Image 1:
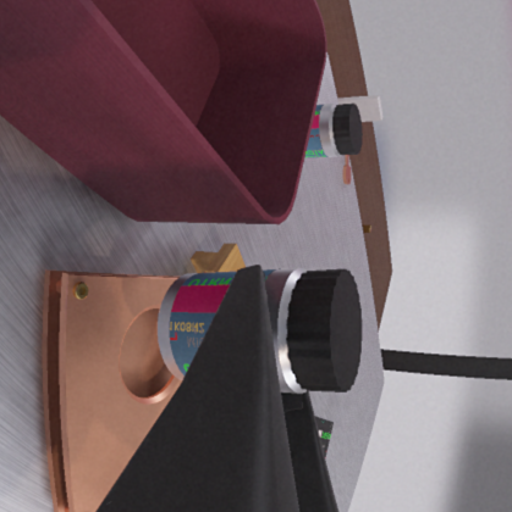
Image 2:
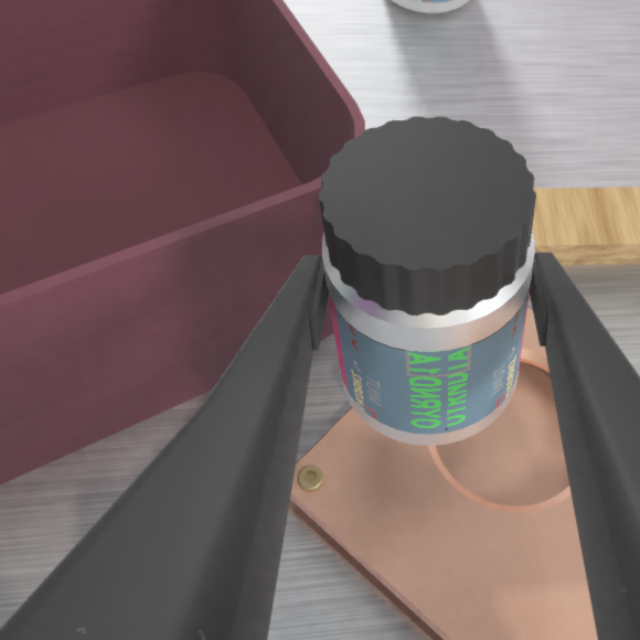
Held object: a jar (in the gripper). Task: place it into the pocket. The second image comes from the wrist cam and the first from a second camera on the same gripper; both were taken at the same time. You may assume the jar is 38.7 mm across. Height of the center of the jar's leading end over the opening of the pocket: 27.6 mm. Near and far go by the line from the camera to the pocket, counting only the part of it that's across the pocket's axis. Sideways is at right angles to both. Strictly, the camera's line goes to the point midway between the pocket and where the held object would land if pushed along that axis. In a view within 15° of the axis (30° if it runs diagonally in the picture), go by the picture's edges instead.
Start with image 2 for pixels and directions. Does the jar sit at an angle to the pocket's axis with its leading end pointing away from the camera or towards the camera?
Towards

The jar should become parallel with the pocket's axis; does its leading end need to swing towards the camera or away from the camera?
Away

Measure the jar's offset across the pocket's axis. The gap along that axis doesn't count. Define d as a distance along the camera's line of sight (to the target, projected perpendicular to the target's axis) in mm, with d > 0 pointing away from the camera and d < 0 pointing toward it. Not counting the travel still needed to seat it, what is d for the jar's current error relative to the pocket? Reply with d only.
-5.9

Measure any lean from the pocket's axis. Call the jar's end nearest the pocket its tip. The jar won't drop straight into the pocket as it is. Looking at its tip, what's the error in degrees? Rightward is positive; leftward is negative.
+5.7°

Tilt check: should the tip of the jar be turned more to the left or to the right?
left
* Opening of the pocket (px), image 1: (156, 354)
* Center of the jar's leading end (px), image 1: (189, 327)
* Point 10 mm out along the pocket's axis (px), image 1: (174, 359)
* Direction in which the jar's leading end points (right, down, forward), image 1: [-0.91, 0.09, 0.40]
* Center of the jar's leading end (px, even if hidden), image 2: (430, 369)
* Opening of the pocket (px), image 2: (512, 424)
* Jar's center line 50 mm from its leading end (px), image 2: (428, 215)
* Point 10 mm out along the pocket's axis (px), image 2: (518, 406)
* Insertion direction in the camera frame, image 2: [-0.11, 0.62, 0.78]
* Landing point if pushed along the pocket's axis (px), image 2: (421, 421)
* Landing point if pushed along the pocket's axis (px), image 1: (134, 316)

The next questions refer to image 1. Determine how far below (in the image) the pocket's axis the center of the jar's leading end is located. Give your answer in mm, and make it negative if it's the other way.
-13.2

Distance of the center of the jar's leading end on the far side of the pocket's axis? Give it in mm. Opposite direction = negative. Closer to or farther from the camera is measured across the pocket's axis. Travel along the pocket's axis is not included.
-18.4

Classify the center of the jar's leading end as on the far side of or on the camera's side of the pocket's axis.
Camera's side
